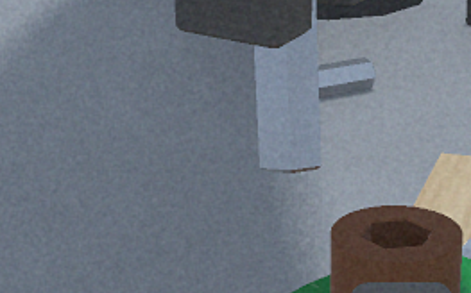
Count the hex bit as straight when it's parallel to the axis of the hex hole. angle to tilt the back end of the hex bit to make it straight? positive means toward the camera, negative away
+11.4°
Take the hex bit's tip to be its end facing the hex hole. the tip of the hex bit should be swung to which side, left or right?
left
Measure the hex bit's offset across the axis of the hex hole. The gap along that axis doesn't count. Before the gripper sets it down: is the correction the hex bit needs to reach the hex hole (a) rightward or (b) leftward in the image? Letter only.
a
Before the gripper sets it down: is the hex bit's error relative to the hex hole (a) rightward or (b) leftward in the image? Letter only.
b
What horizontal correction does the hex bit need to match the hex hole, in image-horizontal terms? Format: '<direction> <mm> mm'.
right 13.3 mm
